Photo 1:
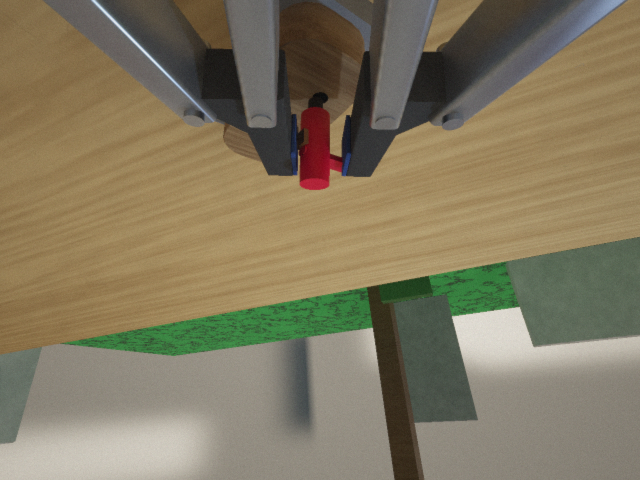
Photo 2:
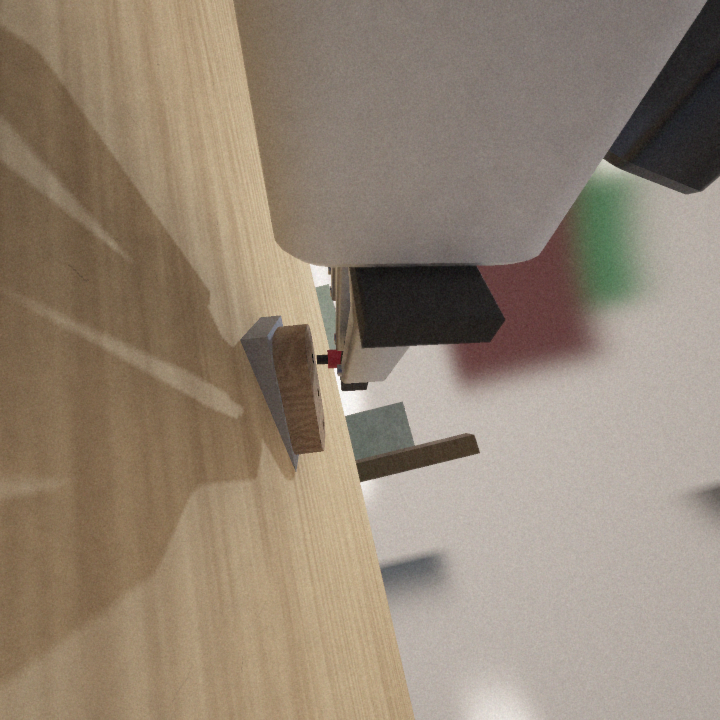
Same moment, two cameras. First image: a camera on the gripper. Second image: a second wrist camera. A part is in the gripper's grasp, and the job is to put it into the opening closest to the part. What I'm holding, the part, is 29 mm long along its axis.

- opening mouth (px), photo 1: [320, 98]
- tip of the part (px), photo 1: [315, 101]
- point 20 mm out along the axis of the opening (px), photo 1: [319, 149]
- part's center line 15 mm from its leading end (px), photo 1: [315, 142]
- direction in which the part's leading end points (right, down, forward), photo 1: [0.01, -0.98, 0.22]
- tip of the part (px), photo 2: [316, 359]
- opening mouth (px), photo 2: [312, 358]
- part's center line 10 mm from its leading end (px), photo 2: [336, 358]
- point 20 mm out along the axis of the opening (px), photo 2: [352, 354]
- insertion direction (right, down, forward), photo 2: [-0.99, 0.11, -0.04]
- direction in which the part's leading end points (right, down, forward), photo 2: [-0.99, 0.05, -0.13]
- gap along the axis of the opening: 2.0 mm
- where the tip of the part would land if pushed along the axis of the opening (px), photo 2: [312, 360]
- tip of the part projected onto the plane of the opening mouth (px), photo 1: [315, 96]
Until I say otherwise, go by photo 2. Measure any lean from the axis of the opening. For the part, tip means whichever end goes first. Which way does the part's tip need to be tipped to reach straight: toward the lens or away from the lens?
Away from the lens, by 5°.
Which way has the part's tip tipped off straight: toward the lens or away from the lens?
Toward the lens, by 5°.
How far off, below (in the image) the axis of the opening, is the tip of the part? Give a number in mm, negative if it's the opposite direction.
0.8
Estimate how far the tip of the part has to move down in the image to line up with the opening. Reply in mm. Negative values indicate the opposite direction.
-0.8
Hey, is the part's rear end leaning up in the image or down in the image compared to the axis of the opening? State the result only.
down
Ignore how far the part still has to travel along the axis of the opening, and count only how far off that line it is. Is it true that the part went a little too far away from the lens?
No
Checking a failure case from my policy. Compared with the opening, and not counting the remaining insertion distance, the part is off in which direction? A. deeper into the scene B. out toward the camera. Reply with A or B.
B
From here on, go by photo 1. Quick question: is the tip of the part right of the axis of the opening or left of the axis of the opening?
left
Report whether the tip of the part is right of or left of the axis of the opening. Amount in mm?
1.6 mm left
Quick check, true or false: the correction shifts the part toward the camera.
False
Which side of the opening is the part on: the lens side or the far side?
the lens side
